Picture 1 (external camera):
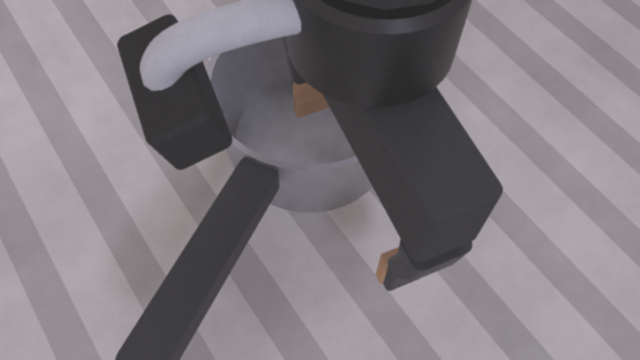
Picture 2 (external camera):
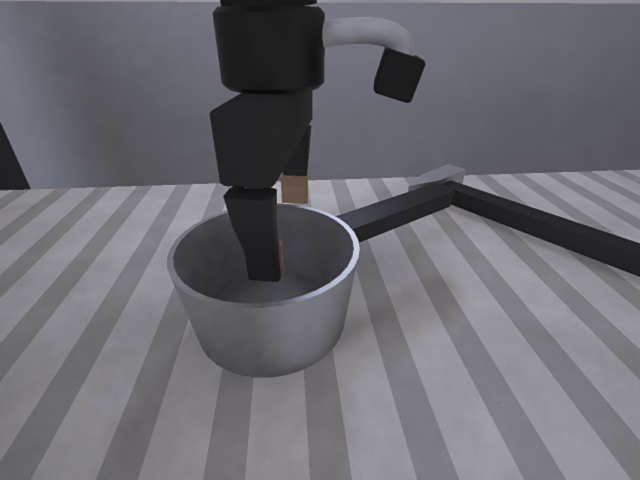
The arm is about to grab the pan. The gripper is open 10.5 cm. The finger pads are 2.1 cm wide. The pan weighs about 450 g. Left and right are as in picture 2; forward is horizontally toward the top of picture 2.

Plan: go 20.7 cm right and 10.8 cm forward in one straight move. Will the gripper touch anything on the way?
Yes.
